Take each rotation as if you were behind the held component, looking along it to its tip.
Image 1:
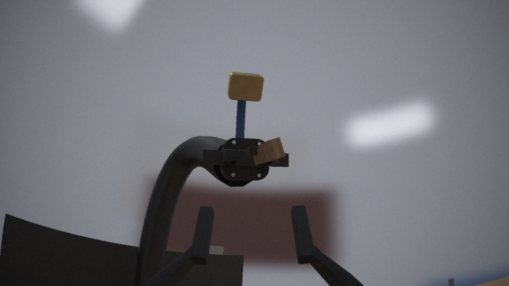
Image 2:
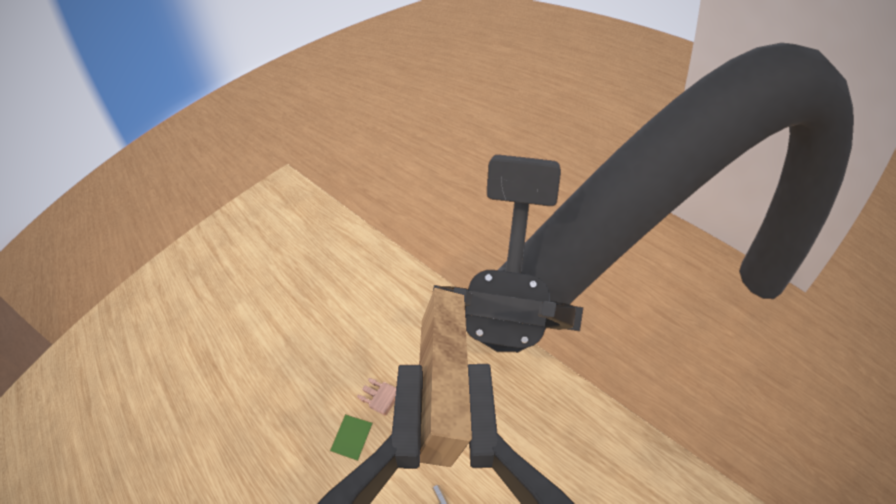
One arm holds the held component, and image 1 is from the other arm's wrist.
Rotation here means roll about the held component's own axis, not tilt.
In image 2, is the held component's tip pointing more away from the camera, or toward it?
Away
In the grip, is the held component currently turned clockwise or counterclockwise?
Clockwise
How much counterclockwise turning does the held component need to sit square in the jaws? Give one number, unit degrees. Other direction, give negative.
19
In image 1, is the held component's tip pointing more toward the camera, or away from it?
Toward
